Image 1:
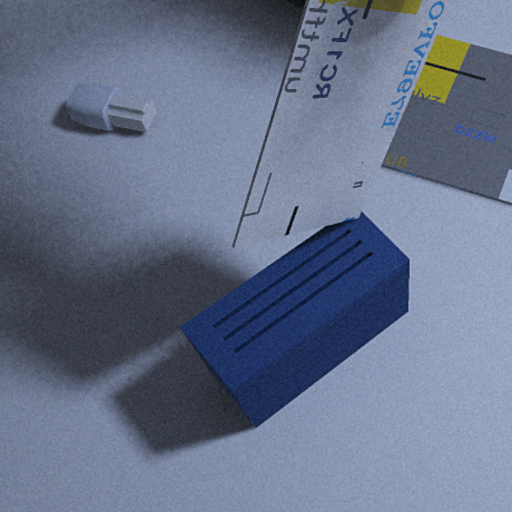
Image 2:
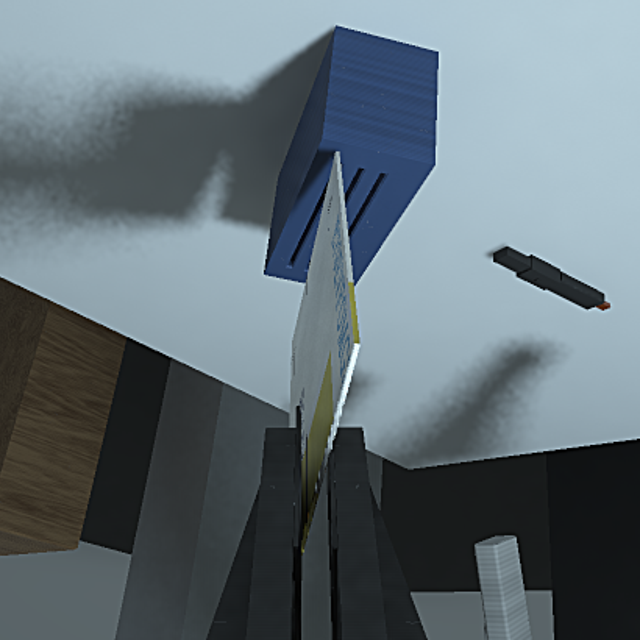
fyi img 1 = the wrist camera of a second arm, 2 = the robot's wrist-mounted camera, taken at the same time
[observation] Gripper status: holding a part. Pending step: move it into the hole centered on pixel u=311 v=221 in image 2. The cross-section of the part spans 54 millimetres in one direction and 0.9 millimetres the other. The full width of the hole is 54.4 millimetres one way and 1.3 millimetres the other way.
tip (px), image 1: (301, 231)
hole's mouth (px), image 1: (283, 276)
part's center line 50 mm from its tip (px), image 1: (359, 75)
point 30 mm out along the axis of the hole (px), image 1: (266, 222)
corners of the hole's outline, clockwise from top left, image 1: (214, 322), (345, 230), (347, 233), (216, 325)
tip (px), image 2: (314, 252)
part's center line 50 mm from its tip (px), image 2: (316, 361)
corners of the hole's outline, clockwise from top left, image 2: (335, 165), (340, 167), (292, 266), (288, 265)
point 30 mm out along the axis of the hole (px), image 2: (299, 320)
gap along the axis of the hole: 15.5 mm
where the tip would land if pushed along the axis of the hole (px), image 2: (320, 201)
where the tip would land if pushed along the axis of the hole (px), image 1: (307, 258)
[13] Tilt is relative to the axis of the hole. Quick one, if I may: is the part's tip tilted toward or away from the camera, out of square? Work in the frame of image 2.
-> Away
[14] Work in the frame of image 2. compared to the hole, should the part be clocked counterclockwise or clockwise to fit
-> clockwise
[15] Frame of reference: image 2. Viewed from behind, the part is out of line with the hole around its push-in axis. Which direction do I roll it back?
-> Clockwise
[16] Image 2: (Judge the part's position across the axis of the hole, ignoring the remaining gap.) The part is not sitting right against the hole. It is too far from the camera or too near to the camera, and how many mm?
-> Too near to the camera, by 10.0 mm.
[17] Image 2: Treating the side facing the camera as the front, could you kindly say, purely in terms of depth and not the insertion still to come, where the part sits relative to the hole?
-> In front of it
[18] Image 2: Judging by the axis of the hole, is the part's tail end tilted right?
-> yes
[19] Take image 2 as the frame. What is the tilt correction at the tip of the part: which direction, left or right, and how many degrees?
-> Right, 3°
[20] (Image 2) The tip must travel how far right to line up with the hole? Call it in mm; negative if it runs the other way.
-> -1.6
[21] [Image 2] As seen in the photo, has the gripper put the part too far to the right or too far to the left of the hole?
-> It has put it too far to the right.
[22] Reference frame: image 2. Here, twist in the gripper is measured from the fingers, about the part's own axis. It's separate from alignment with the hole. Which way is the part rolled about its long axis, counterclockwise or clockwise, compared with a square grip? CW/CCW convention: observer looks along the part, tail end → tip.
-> clockwise
